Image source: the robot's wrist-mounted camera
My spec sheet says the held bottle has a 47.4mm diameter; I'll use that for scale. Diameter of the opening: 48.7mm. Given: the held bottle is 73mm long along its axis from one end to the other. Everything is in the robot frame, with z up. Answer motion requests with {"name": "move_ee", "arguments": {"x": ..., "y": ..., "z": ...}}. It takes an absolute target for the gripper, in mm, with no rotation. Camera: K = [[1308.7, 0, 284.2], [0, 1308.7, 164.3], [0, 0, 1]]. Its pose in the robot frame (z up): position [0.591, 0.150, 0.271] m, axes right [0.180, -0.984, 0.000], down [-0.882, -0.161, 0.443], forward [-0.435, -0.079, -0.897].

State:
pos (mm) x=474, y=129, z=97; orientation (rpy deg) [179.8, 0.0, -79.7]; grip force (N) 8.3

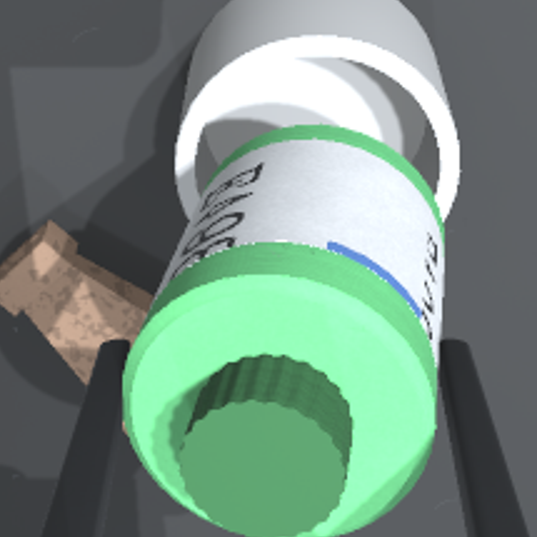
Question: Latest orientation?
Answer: [179.8, 0.0, -79.7]
